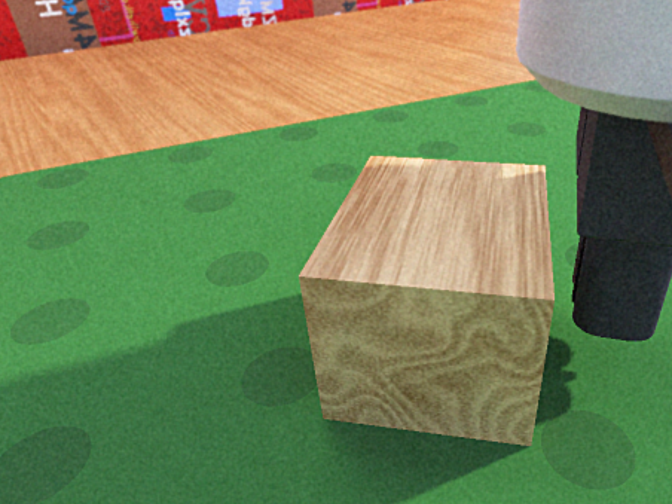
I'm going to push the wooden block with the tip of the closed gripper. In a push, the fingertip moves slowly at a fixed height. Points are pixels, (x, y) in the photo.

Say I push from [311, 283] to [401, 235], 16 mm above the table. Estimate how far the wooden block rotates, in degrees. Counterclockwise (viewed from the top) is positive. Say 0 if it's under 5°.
-24
